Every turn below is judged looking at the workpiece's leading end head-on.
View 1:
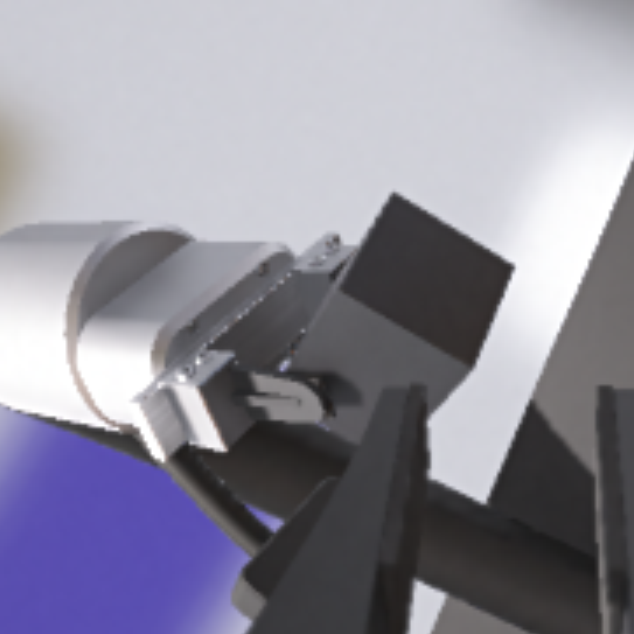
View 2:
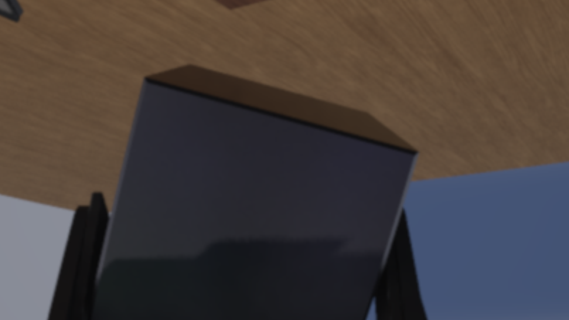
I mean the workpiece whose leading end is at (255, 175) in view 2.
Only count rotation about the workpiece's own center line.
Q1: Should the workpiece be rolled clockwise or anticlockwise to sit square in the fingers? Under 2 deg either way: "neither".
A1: Clockwise
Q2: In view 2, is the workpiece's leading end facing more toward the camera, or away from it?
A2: Away
